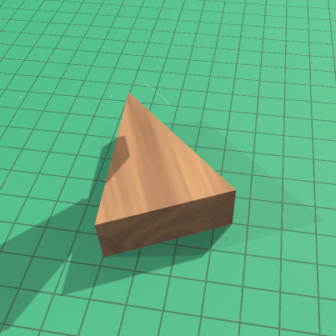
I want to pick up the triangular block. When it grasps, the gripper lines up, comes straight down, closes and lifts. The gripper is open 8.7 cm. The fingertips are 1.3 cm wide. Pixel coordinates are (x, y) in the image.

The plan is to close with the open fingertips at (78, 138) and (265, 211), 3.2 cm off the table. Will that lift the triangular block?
No.
